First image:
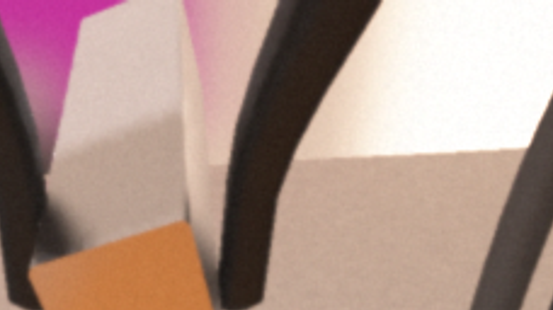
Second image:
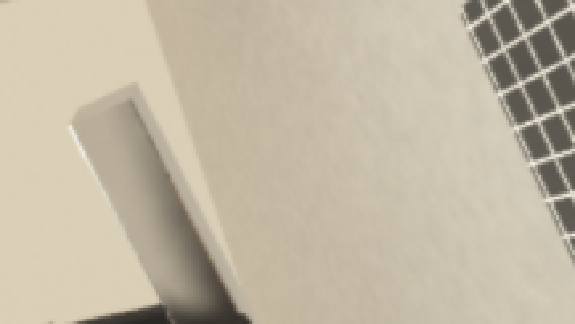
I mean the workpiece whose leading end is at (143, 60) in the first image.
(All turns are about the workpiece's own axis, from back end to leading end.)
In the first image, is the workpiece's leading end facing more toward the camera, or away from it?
away
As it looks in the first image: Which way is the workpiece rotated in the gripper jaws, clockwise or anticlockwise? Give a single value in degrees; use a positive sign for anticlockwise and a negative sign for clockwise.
18
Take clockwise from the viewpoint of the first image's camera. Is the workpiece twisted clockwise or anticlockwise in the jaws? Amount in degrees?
18° anticlockwise
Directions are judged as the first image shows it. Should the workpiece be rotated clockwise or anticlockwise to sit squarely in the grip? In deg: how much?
18° clockwise
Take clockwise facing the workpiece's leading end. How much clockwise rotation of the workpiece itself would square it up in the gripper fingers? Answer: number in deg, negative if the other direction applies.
-18
